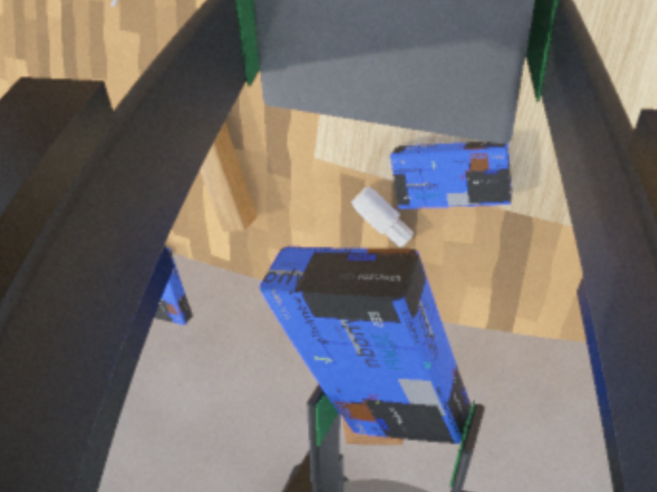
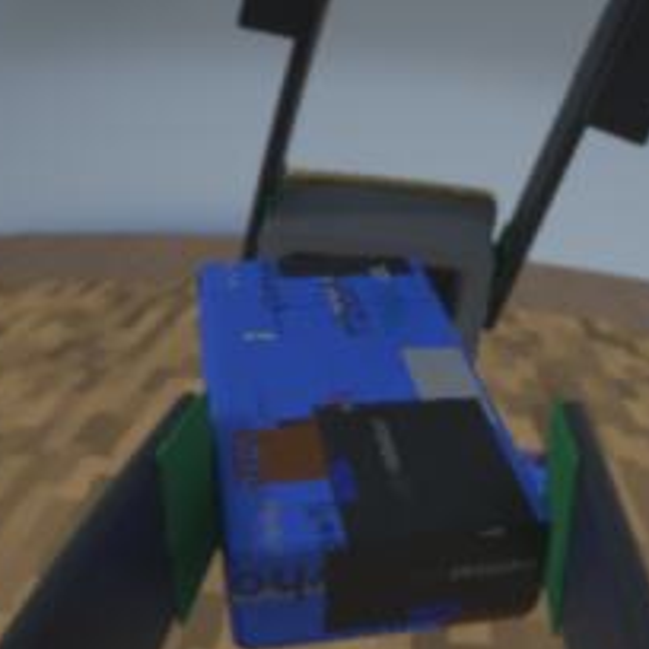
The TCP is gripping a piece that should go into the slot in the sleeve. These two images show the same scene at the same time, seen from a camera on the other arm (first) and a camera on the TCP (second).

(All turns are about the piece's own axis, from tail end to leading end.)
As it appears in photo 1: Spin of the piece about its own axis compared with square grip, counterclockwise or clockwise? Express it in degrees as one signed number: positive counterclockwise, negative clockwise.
5
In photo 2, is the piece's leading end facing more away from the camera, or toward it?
Away
